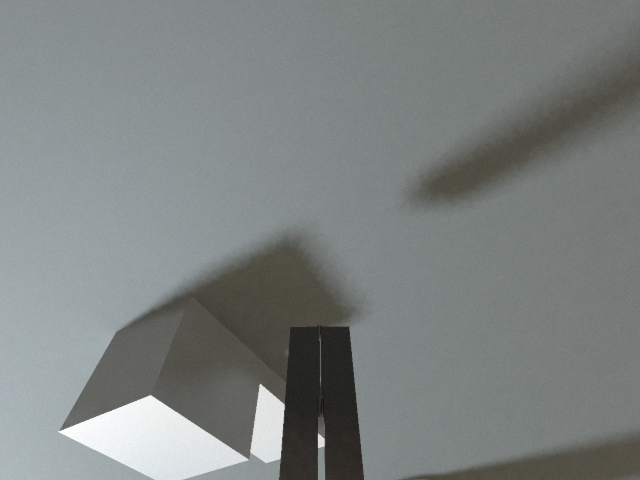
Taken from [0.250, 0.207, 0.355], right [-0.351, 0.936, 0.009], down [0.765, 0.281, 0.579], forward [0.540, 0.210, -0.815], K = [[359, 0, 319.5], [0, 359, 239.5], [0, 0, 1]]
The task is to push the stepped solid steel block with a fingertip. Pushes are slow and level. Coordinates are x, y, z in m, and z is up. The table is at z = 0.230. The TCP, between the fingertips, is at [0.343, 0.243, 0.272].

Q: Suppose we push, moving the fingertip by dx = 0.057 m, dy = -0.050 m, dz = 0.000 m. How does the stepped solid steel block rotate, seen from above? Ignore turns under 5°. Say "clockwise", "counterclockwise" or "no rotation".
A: counterclockwise

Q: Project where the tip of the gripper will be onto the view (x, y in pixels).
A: [154, 394]

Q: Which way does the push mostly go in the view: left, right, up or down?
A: left

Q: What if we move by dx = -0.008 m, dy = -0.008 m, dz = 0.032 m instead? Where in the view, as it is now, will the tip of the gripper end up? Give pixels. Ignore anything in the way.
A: [302, 408]

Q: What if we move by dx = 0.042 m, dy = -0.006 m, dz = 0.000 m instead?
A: [269, 395]

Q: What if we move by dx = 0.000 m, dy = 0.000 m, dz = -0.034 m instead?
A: [319, 271]

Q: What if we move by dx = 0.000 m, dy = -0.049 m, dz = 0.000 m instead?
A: [178, 301]
